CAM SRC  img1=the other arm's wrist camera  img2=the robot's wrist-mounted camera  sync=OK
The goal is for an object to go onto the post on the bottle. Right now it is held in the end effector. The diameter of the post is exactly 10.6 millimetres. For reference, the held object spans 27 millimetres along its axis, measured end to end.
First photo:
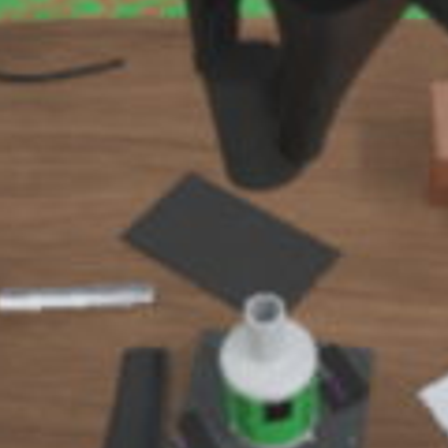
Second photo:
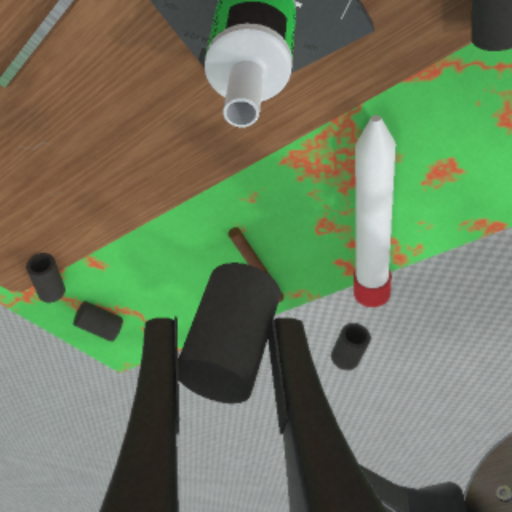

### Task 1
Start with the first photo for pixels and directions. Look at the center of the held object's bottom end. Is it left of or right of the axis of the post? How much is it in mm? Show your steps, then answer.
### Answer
Leading end at [265, 167], post at [264, 310]
Gap along the axis ≈ 60.6 mm
Pushed straight on, it lands at [276, 329]
Its miss has a component of 10.2 px right
Scale that way ≈ 3.77 px/mm
Offset = 10.2 / 3.77 = 2.7 mm
Final answer: Right, 2.7 mm

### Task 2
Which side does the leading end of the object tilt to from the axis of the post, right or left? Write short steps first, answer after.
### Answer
Leading end at [265, 167]
20 mm back along its center line: [248, 89]
If it were straight, that would be at [260, 96]
The difference has a component of 11.4 px left
At about 5.05 px/mm, that's 11.4 / 5.05 = 2.3 mm
Its rear end leans asin(2.3 / 20) = 7° that way, so its leading end points right
Final answer: Right

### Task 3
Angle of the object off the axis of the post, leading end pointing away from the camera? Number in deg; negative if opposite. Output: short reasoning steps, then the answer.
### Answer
Leading end at [265, 167]
20 mm back along its center line: [248, 89]
If it were straight, that would be at [260, 96]
The difference has a component of 8.9 px away from the camera
At about 3.28 px/mm, that's 8.9 / 3.28 = 2.7 mm
Its rear end leans asin(2.7 / 20) = 8° that way, so its leading end points toward the camera
Final answer: -8

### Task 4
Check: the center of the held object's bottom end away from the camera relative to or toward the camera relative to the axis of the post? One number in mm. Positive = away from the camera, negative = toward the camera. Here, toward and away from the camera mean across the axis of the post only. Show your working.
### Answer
The first photo: leading end at [265, 167], post at [264, 310]
The second photo: leading end at [245, 285], post at [241, 113]
Let g be the gap along the axis, d the offset away from the first photo's camera, and s the offset to the right in the first photo
s ≈ 2.7 mm
In the first photo it looks 30.2 mm out along the axis: 0.58 g + 0.81 d - 0.01 s = 30.2
In the second photo it looks 39.3 mm out along the axis: 0.63 g - 0.46 d - 0.62 s = 39.3
Solving: g = 60.6 mm, d = -6.1 mm
Final answer: -6.1
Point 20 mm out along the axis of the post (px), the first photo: [260, 263]
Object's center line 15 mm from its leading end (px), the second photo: [227, 337]
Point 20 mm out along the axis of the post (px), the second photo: [234, 159]
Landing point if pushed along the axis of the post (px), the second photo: [263, 120]
